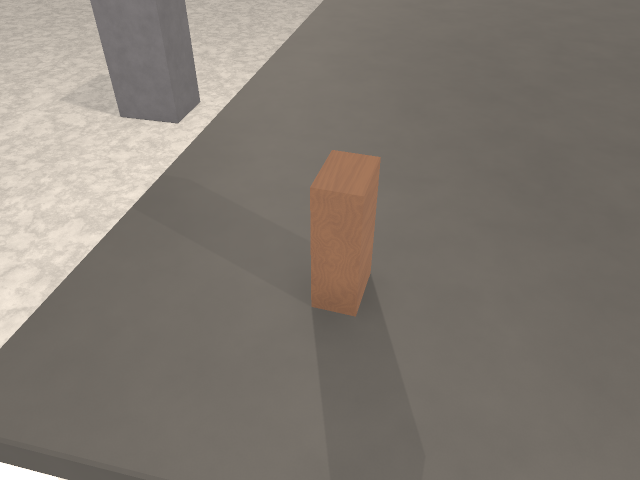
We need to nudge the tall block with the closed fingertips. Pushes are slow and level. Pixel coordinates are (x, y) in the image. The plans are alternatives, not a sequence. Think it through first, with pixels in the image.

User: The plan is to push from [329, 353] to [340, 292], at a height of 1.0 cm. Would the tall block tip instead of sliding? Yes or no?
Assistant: Center of mass: [344, 235]
The push is 1.0 cm up, and the edge of the base is 2.5 cm past the center of mass.
Tipping takes table friction over about 2.5, and most tables have less.
Answer: No

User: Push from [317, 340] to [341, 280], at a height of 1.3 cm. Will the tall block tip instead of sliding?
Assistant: Center of mass: [344, 235]
The push is 1.3 cm up, and the edge of the base is 2.3 cm past the center of mass.
Tipping takes table friction over about 1.8, and most tables have less.
Answer: No
